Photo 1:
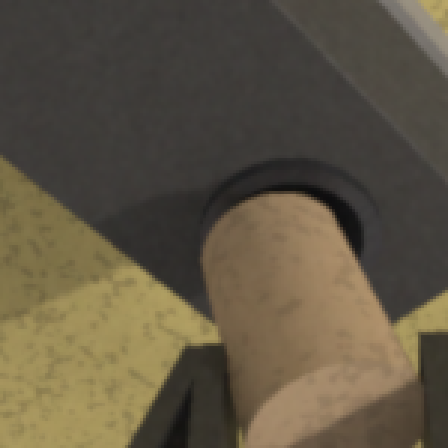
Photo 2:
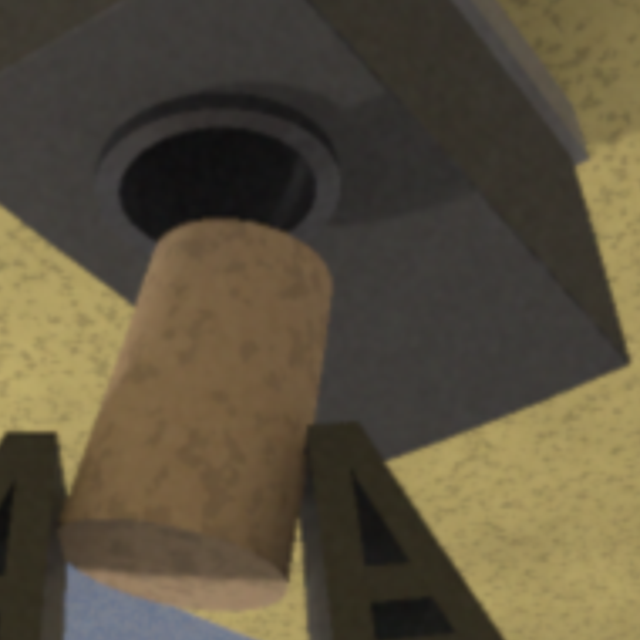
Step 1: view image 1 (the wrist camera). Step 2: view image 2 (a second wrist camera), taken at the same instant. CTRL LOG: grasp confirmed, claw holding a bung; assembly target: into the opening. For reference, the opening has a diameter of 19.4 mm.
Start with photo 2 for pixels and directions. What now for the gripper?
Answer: Swing the bung's tail end 12° to the right, pivoting on its leading end. Move the bung 2.1 mm to the left and 4.4 mm toward the viewer. Then slide it straight in.
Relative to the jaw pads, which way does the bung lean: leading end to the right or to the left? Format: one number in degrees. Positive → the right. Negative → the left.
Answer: 14
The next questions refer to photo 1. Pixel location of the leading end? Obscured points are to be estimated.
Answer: (271, 252)
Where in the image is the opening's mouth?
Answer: (291, 242)
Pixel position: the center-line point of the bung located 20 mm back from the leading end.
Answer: (312, 361)
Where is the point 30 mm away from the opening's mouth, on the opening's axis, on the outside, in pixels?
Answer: (299, 417)
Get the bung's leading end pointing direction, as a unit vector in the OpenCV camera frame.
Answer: [-0.27, -0.59, 0.76]
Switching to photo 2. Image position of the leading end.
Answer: (242, 276)
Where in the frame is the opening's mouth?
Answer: (217, 194)
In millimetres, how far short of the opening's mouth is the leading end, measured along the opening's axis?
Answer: 6.8 mm
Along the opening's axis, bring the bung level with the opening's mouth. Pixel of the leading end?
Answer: (239, 222)
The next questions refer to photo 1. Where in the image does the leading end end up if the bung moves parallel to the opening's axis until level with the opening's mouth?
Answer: (271, 217)
